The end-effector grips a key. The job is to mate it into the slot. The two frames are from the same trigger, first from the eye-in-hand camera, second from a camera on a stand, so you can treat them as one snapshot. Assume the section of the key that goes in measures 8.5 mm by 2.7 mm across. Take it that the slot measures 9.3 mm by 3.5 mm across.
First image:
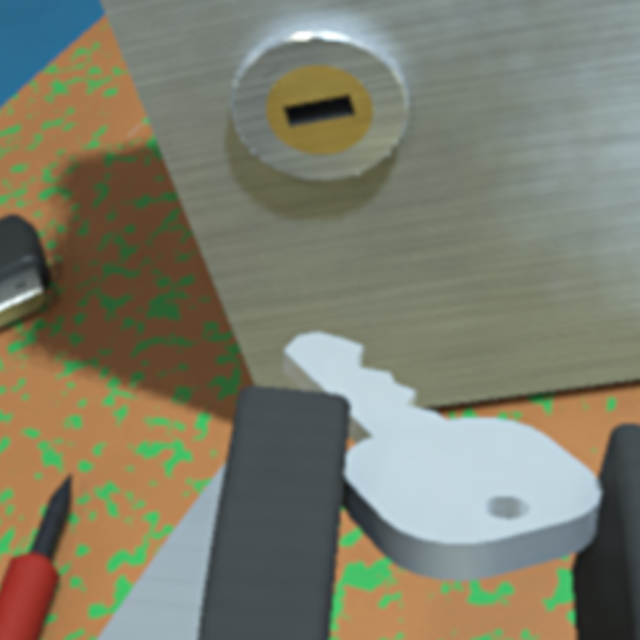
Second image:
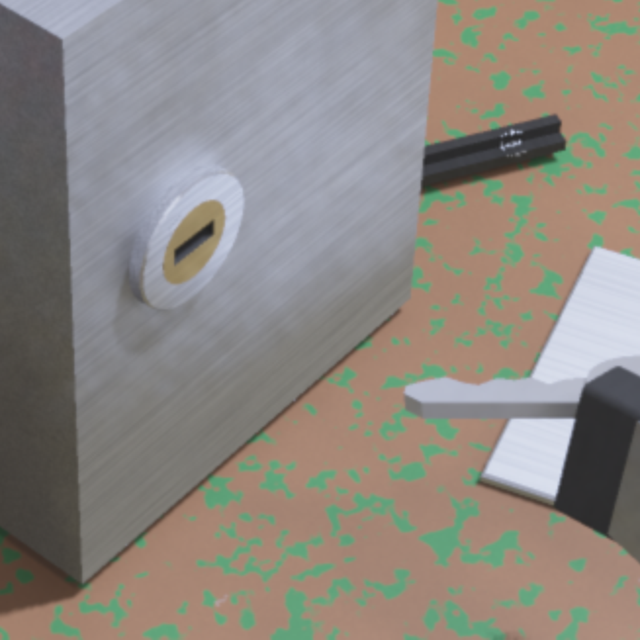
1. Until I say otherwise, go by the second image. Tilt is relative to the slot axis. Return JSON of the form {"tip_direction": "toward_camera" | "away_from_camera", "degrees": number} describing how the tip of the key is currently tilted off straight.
{"tip_direction": "toward_camera", "degrees": 12}
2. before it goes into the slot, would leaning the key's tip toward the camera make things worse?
yes
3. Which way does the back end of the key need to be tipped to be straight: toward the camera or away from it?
The back end needs to be tipped toward the camera.
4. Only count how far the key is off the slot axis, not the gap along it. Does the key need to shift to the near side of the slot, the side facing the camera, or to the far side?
near
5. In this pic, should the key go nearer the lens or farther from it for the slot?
Nearer
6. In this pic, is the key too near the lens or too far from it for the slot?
Too far
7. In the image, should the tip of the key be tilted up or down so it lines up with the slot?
up
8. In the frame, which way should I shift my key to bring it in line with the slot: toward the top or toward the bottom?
top
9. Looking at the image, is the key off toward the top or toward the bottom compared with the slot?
It's off toward the bottom of the image.
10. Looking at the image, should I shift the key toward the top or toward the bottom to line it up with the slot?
Shift it toward the top of the image.
